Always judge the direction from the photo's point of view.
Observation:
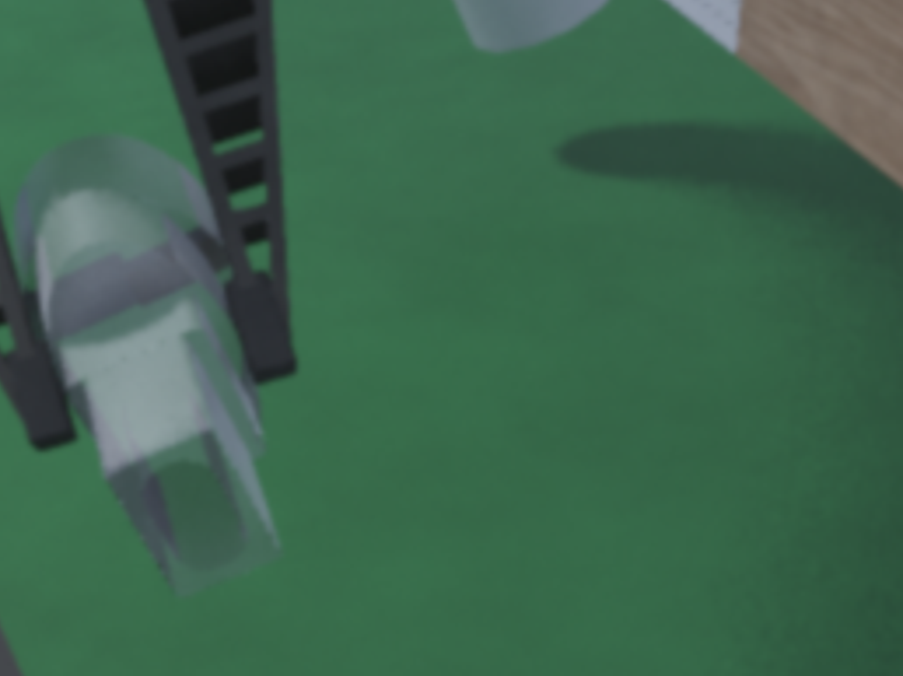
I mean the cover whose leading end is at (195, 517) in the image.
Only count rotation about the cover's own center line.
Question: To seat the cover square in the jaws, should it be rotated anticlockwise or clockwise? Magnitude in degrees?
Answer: clockwise, 9°

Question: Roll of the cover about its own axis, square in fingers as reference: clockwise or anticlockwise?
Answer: anticlockwise
